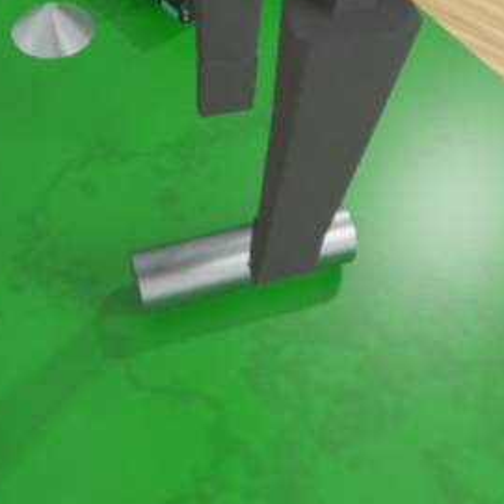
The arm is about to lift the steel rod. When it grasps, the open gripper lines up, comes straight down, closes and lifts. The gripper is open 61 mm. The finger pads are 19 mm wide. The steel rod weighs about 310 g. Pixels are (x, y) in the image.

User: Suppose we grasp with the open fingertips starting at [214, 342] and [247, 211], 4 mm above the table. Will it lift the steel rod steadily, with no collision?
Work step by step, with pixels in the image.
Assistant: Way in: clear.
The fingers overlap it by 21 mm from their tips.
Width at the pads: 38 mm
Once gripped, the pads press on it head-on.
Weight: about 310 g
Center of mass: [242, 256], 3 mm horizontally from the middle of where it's gripped
The pads can hold that.
Answer: Yes
